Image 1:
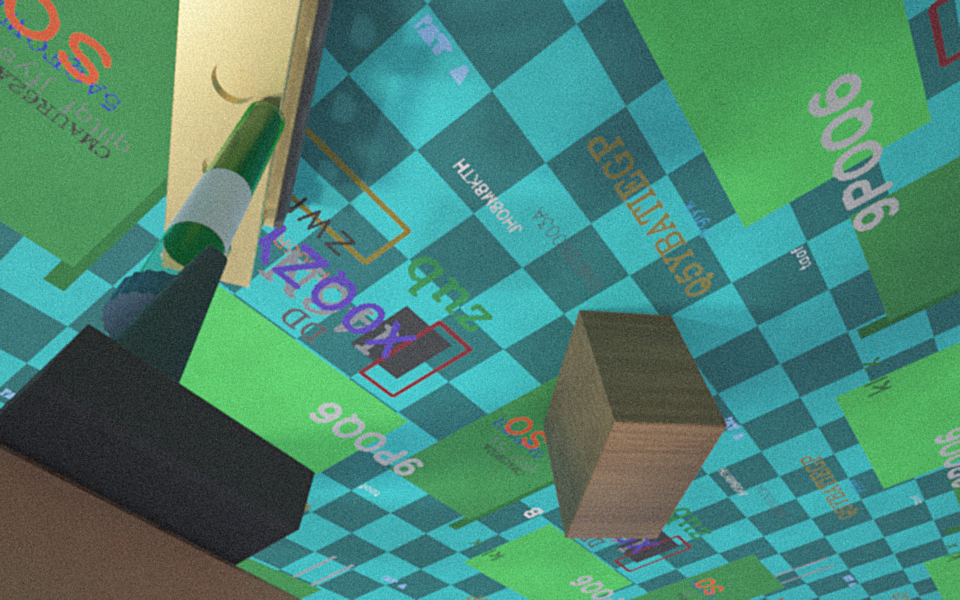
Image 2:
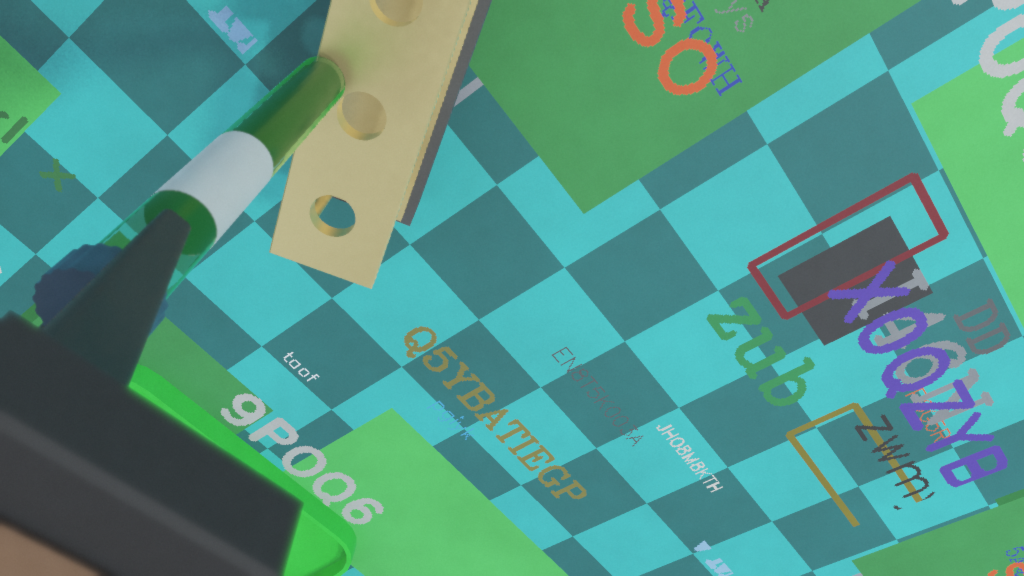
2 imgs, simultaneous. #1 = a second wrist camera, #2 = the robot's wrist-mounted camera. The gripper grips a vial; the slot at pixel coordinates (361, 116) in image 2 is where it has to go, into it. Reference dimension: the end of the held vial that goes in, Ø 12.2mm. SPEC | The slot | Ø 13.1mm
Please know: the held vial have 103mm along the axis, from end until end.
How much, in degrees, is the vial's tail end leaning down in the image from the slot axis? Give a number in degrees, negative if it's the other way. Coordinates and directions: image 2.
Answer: 1
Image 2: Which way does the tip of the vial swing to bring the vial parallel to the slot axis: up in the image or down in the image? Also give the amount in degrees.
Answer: Down, 1 degree
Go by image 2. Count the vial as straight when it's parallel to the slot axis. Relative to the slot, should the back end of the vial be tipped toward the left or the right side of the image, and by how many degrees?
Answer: Toward the right side, 2 degrees
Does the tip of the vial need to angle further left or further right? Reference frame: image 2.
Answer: Further left
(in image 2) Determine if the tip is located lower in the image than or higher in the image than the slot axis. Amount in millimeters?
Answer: Higher, 10.3 mm
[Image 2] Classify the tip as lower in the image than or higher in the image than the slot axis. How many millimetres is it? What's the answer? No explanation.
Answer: Higher, 10.3 mm
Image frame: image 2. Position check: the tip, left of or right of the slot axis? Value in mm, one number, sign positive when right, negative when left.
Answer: -8.0
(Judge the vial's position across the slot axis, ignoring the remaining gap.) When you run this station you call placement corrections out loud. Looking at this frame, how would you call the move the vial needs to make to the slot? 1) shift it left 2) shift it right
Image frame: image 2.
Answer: 2
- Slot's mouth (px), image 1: (233, 82)
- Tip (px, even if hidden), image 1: (265, 118)
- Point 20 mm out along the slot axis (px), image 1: (215, 106)
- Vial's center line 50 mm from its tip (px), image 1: (226, 190)
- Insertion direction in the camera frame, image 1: [-0.07, -0.63, 0.77]
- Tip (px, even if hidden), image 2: (322, 79)
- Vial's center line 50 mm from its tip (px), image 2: (244, 159)
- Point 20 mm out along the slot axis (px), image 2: (341, 143)
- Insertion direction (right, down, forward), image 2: [0.07, -0.52, 0.85]
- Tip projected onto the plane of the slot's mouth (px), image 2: (326, 76)
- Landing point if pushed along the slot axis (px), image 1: (268, 115)
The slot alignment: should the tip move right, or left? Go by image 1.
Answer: Left
